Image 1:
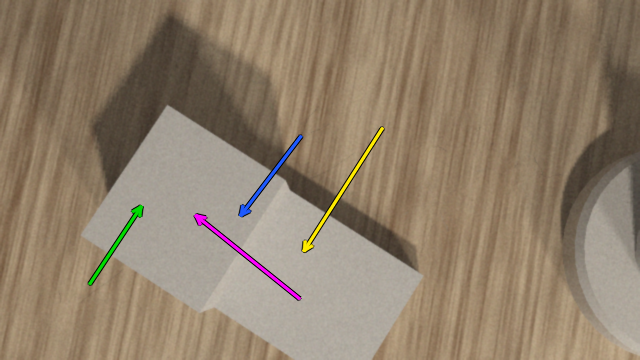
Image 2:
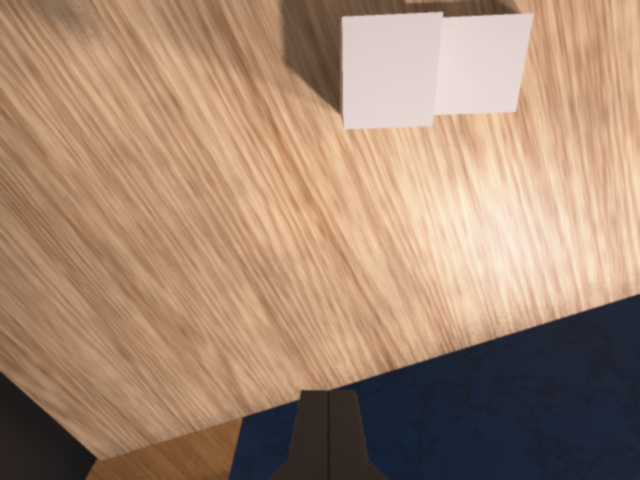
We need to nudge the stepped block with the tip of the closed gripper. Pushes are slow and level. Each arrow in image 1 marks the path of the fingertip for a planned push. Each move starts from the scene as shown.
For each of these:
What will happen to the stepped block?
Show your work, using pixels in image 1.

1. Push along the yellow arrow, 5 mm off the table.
Center of mass: (227, 232)
Path: (382, 128) to (304, 250)
Looking along the push, its line passes 29 mm left of the center of mass.
Pushing on the left turns it clockwise.
Answer: It slides, and turns clockwise by about 15° (seen from above).

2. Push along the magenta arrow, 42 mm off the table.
Center of mass: (227, 232)
Path: (299, 298) to (196, 215)
Looking along the push, its line passes 1 mm left of the center of mass.
That leaves almost no lever to turn it.
Answer: It slides along with almost no turn.

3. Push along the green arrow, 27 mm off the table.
Center of mass: (227, 232)
Path: (90, 283) to (140, 206)
Looking along the push, its line passes 34 mm left of the center of mass.
Pushing on the left turns it clockwise.
Answer: It slides, and turns clockwise by about 15° (seen from above).
